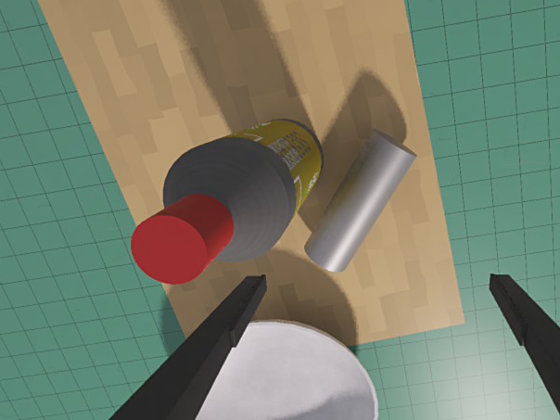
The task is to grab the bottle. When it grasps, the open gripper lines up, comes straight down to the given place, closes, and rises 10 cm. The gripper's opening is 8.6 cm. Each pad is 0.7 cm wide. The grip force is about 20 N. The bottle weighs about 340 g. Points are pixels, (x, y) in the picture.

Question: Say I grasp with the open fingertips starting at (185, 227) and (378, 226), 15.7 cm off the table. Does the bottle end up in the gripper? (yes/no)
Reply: no
